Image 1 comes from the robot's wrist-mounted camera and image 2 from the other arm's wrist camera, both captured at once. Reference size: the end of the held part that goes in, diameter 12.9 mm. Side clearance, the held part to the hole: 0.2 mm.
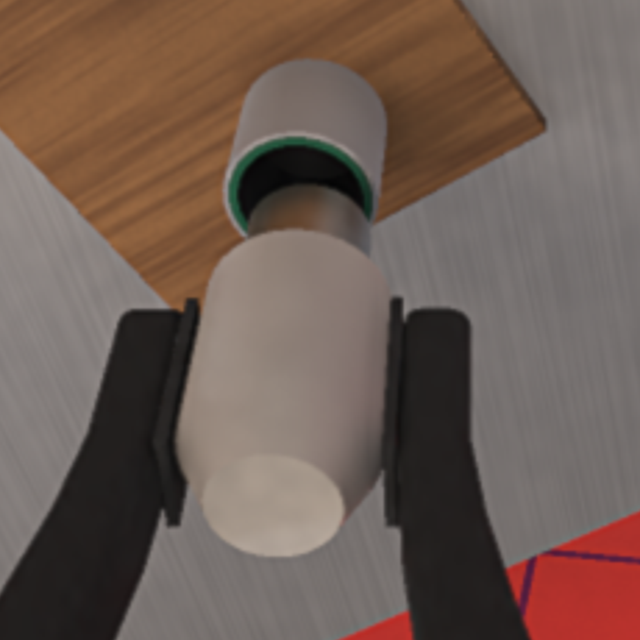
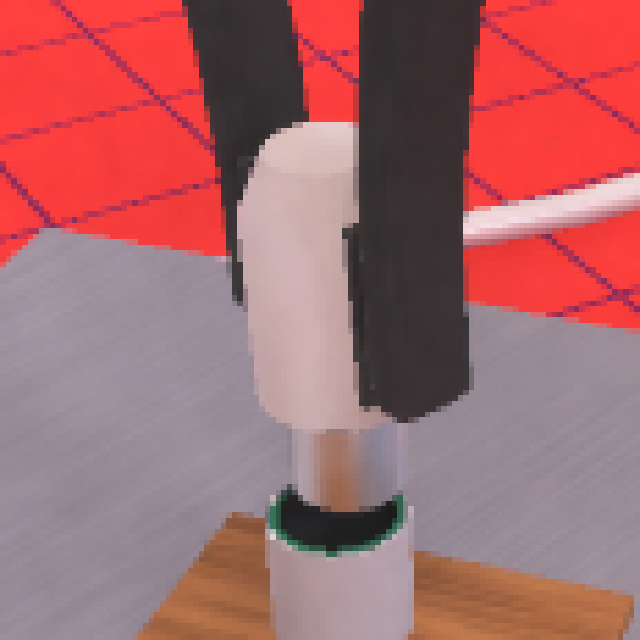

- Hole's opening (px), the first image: (300, 198)
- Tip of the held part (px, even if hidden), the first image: (310, 227)
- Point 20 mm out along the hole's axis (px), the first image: (279, 317)
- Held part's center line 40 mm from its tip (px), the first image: (275, 490)
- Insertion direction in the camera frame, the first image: [0.03, -0.63, 0.77]
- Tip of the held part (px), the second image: (352, 491)
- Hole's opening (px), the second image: (337, 513)
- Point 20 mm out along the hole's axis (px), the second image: (326, 359)
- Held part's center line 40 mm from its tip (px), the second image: (321, 166)
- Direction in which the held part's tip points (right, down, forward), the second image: [0.03, 0.82, 0.58]
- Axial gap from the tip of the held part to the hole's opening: 1 mm
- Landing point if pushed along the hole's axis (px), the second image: (352, 500)
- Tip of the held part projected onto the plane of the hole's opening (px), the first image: (312, 220)
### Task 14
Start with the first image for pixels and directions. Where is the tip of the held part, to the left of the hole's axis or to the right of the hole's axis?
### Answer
Right
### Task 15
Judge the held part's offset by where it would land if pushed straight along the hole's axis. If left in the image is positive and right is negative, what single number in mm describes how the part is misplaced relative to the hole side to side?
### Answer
-2 mm
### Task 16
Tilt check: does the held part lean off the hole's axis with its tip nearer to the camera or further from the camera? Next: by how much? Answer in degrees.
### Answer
Further, 1°
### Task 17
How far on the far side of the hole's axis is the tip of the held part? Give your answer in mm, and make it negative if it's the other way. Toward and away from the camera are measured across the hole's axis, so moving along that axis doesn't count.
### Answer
2
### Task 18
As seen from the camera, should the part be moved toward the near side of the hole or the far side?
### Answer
near
